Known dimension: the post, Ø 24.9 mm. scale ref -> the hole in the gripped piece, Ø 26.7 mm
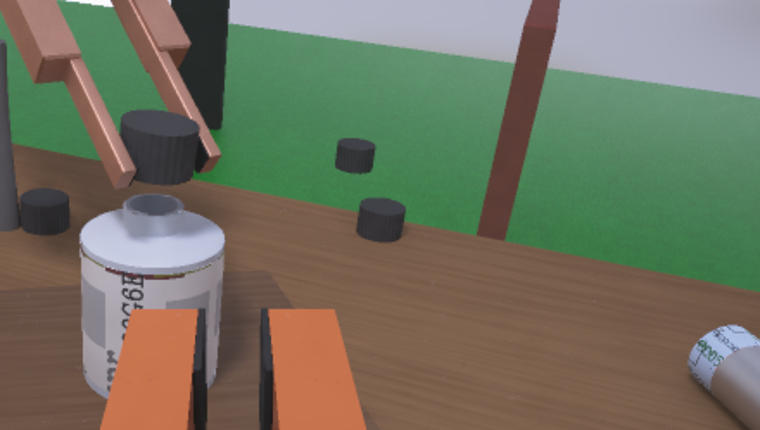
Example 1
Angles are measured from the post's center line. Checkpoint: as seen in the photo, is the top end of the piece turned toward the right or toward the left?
right
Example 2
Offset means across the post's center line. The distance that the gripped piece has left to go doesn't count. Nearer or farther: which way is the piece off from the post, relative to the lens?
Nearer
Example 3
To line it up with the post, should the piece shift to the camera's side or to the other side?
the other side
